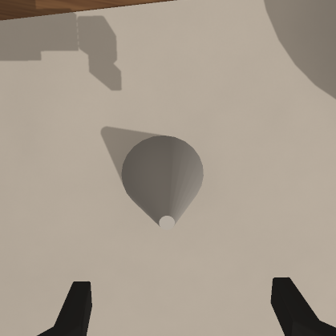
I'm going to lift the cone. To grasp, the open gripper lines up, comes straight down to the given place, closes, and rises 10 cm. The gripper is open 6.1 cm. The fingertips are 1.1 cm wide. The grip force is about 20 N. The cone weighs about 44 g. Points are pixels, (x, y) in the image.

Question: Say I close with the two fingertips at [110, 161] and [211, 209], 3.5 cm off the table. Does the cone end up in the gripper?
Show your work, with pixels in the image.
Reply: Way in: clear.
The fingers overlap it by 2.9 cm from their tips.
Width at the pads: 2.6 cm
Once gripped, the pads press on it about 20° from head-on.
Weight: about 44 g
Center of mass: [163, 186], 0.5 cm horizontally from the middle of where it's gripped
The pads can hold that.
Answer: Yes
